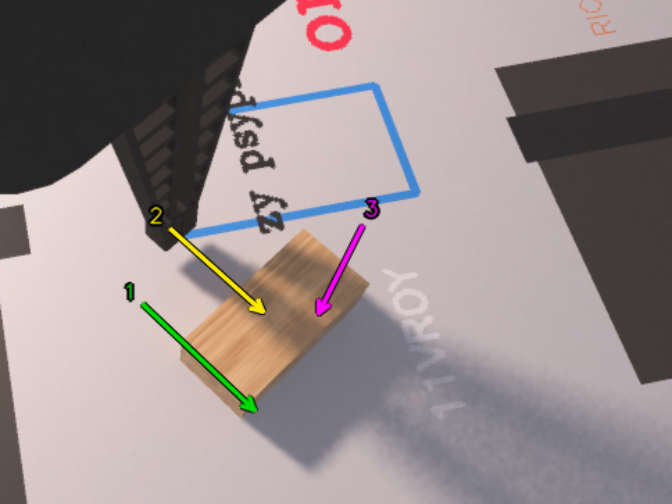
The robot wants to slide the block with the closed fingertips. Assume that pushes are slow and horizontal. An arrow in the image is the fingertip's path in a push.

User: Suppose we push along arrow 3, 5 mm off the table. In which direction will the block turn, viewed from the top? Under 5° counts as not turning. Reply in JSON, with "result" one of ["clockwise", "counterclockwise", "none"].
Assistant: {"result": "clockwise"}
